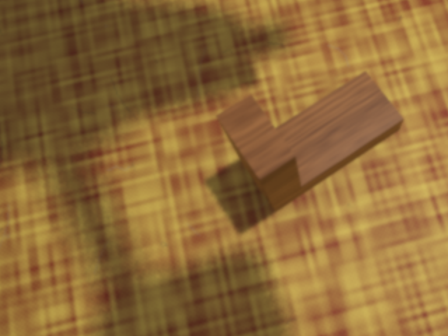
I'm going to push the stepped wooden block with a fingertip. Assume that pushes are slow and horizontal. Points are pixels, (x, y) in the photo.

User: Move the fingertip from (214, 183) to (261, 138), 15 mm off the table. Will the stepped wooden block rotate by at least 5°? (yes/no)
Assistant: yes
